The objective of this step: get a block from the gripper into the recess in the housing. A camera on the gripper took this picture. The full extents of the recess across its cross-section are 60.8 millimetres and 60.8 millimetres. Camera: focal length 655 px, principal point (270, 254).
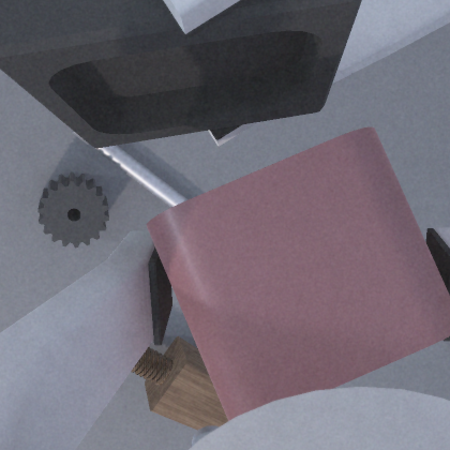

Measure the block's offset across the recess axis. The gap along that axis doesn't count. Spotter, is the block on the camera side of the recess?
No
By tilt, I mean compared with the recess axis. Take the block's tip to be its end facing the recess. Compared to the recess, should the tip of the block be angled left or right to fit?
Right.
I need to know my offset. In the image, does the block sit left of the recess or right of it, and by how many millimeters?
Right of it, 12.4 mm
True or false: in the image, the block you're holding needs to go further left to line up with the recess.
True
